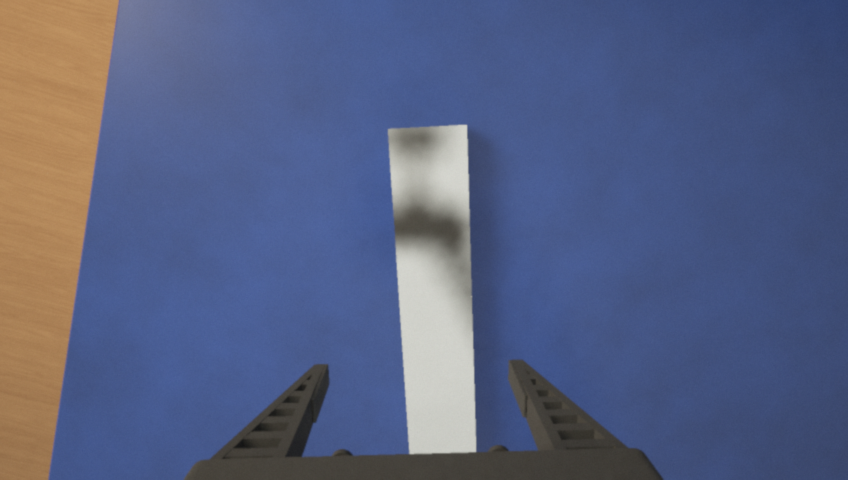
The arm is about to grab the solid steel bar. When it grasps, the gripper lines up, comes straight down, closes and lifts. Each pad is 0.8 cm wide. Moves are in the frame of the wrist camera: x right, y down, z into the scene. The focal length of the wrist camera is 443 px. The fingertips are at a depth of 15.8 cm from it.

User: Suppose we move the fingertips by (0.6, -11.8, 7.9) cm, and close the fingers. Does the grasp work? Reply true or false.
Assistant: false

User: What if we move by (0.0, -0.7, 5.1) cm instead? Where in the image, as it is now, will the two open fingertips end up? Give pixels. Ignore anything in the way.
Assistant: (352, 325) and (487, 322)

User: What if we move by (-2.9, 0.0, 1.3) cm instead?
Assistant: (259, 364) and (426, 360)
